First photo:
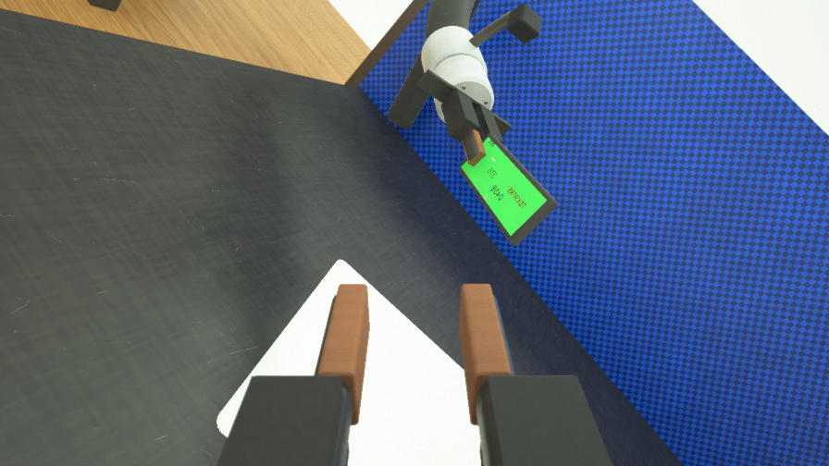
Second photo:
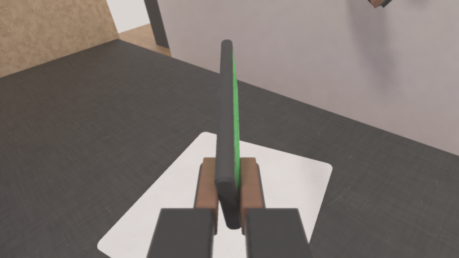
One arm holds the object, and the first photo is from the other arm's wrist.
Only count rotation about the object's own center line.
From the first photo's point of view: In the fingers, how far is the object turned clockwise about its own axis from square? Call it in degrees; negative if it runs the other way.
6.6

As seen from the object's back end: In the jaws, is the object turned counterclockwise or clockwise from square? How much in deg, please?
6.6° counterclockwise

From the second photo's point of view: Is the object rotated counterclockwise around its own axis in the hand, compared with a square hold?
Yes

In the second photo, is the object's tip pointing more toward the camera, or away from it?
Away

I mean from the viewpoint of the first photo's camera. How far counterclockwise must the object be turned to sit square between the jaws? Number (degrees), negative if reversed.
6.6
